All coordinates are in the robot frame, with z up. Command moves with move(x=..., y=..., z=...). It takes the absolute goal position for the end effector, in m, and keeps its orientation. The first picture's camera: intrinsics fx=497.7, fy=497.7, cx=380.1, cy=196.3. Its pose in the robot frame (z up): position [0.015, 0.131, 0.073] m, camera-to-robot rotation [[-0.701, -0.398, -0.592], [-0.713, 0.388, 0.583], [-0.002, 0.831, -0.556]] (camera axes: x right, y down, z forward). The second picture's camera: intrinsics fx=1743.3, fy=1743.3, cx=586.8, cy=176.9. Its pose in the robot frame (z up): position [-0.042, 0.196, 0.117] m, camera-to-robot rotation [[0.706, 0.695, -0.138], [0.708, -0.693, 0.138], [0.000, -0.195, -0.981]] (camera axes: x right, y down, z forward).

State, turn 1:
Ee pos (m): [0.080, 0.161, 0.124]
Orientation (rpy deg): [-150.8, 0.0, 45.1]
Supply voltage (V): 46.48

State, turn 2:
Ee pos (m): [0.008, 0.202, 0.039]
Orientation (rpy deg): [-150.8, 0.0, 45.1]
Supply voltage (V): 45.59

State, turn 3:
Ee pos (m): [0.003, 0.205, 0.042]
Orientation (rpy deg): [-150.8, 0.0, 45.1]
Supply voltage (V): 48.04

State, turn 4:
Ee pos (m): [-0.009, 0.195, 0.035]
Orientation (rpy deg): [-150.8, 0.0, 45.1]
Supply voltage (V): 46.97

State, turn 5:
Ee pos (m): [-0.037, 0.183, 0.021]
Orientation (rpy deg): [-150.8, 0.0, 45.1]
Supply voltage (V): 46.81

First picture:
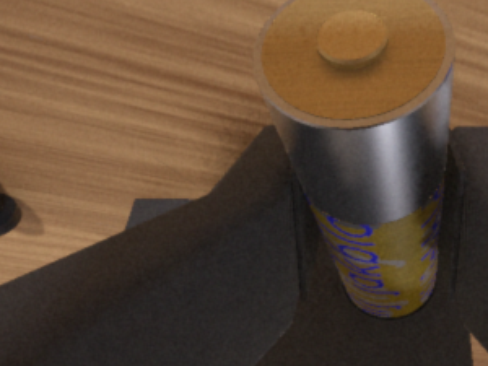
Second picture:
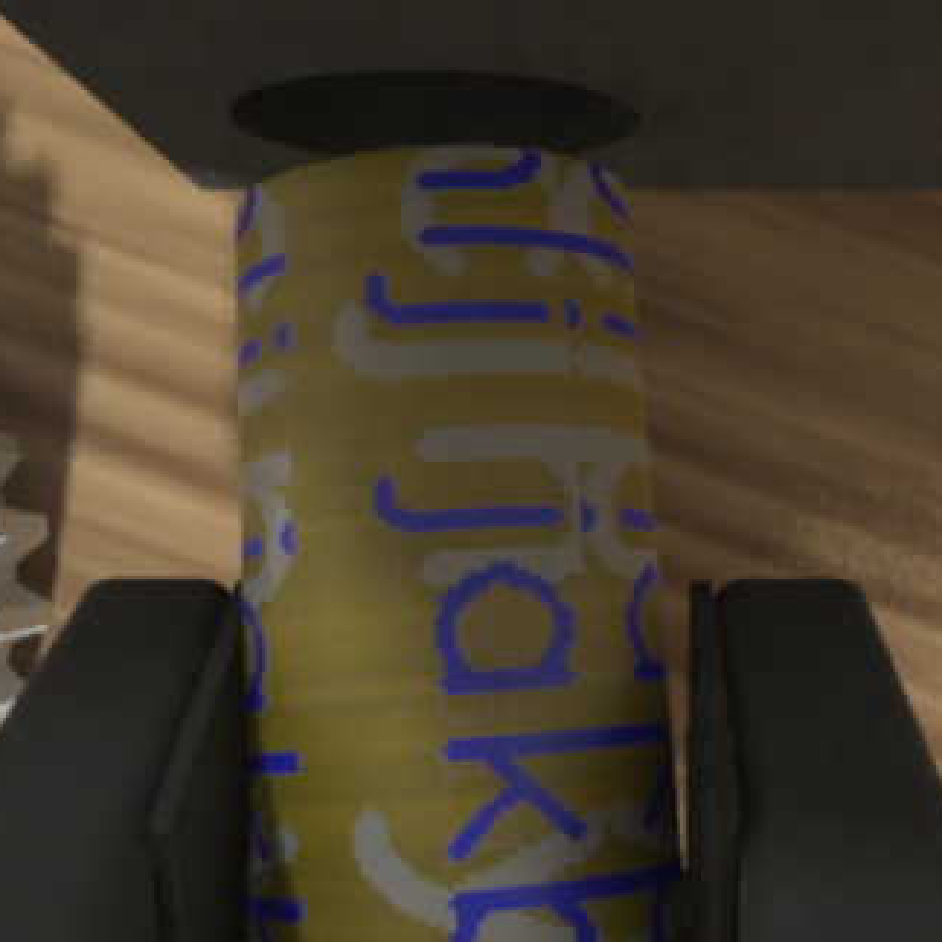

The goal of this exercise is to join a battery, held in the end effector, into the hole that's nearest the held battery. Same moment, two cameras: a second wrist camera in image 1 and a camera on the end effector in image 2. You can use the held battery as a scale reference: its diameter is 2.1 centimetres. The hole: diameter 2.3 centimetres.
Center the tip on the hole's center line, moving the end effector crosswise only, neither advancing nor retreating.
move(x=-0.037, y=0.183, z=0.019)

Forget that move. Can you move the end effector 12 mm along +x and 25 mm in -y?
move(x=-0.025, y=0.158, z=0.021)

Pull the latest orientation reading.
[-150.8, 0.0, 45.1]

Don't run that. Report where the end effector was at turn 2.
[0.008, 0.202, 0.039]

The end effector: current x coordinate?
-0.037 m
